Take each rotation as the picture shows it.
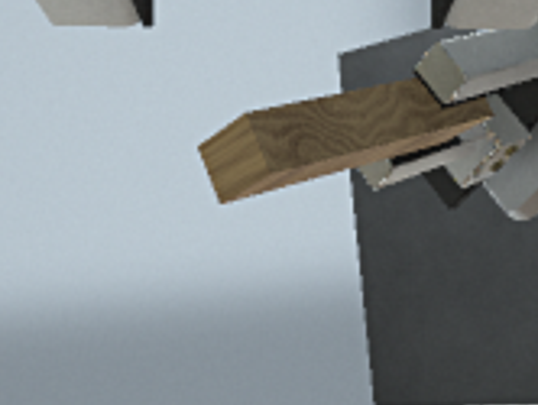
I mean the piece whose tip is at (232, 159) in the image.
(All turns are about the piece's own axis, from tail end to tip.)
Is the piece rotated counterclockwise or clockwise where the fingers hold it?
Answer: clockwise
